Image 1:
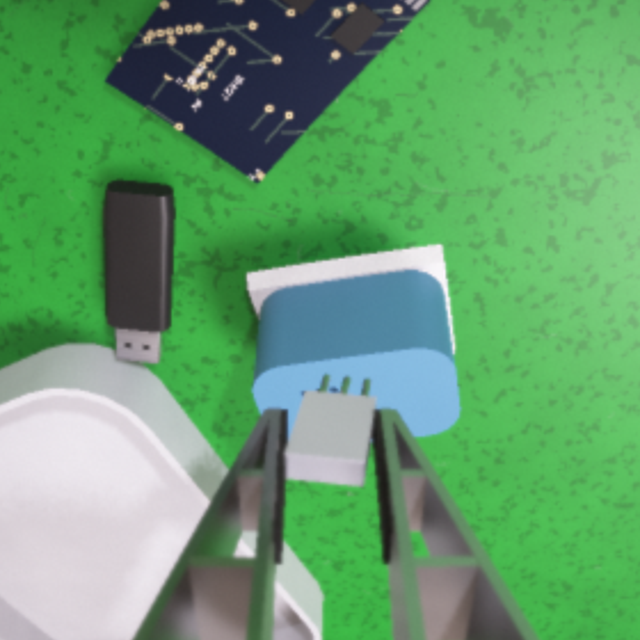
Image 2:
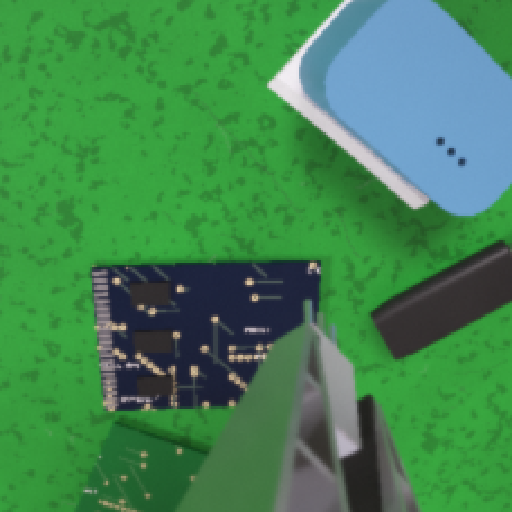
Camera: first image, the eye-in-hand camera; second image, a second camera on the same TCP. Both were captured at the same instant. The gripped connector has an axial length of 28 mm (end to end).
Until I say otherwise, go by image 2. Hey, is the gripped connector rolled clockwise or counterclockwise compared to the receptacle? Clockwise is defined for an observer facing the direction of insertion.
Clockwise

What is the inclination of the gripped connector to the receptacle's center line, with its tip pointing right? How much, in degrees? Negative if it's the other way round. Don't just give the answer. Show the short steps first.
Tip at (320, 315)
10 mm back along its center line: (322, 354)
If it were straight, that would be at (333, 338)
The difference has a component of 10.0 px left
At about 6.05 px/mm, that's 10.0 / 6.05 = 1.7 mm
Its back end leans asin(1.7 / 10) = 10° that way, so its tip points right
Answer: 10

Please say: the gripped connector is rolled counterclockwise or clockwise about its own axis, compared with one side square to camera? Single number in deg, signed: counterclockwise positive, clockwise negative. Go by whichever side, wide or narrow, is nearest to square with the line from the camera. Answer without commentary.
32

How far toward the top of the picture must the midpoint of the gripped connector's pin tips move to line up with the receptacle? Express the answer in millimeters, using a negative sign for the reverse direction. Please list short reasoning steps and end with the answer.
Tip at (320, 315), receptacle at (451, 152)
Gap along the axis ≈ 34.7 mm
Pushed straight in, it lands at (285, 252)
Its miss has a component of 93.2 px toward the bottom of the picture
Scale that way ≈ 4.52 px/mm
Offset = 93.2 / 4.52 = 20.6 mm
Answer: 20.6

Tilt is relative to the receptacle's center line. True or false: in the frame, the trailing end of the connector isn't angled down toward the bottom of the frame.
False

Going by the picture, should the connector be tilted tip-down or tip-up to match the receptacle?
tip-down

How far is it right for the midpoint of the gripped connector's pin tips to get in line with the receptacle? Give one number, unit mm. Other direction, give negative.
36.3

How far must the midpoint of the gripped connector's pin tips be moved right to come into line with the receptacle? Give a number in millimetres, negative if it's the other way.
36.3

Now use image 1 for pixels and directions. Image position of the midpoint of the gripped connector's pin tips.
(347, 379)

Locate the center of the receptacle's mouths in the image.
(319, 392)

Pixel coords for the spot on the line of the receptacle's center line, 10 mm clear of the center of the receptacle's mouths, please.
(318, 424)

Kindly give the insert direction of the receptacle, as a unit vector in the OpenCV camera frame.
[0.01, -0.79, 0.61]

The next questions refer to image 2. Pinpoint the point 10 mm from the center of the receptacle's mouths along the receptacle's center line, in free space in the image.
(469, 162)

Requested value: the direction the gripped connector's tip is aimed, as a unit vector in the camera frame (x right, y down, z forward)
[-0.04, -0.73, 0.69]

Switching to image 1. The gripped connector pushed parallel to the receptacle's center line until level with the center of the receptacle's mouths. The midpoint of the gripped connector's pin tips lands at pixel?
(345, 254)

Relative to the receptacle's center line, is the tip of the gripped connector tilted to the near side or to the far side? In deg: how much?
Far side, 18 deg
